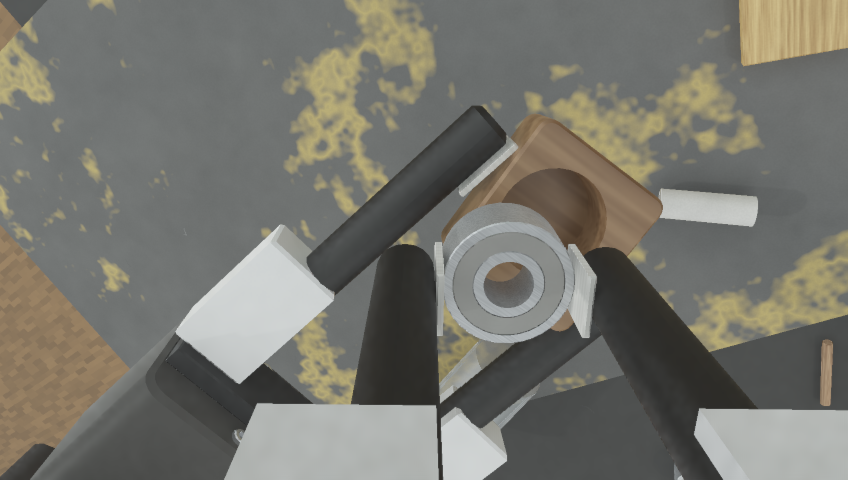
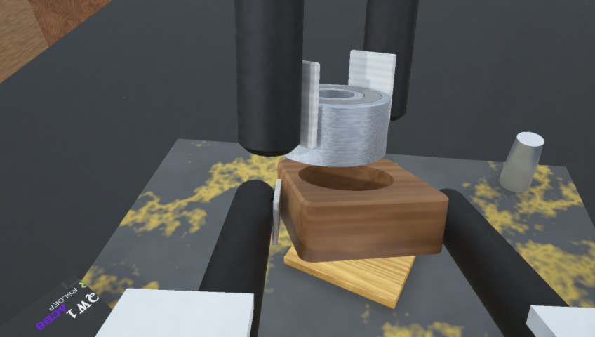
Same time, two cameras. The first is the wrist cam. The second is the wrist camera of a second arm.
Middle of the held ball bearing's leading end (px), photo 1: [500, 260]
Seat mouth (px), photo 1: [551, 224]
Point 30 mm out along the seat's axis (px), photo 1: [589, 260]
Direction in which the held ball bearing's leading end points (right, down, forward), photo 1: [-0.01, -0.34, 0.94]
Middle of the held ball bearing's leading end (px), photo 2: [330, 147]
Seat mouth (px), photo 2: [345, 175]
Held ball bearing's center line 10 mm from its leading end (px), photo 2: [332, 111]
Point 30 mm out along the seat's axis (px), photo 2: [352, 79]
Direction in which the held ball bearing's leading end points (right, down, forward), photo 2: [-0.03, 0.94, 0.35]
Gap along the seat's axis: 12.4 mm
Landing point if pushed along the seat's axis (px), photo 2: [327, 190]
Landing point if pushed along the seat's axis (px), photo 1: [491, 245]

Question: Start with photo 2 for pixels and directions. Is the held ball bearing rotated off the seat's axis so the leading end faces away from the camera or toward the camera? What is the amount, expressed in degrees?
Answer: Away, 5°

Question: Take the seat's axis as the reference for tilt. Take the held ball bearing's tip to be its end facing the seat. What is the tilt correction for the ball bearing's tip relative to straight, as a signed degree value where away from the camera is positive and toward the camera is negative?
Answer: -5°

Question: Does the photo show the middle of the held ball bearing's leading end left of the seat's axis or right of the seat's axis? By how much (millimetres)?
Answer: Left, 5.0 mm

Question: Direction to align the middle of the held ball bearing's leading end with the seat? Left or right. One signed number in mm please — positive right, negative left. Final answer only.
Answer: 5.0

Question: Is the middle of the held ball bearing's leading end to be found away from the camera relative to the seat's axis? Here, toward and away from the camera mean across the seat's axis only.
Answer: No
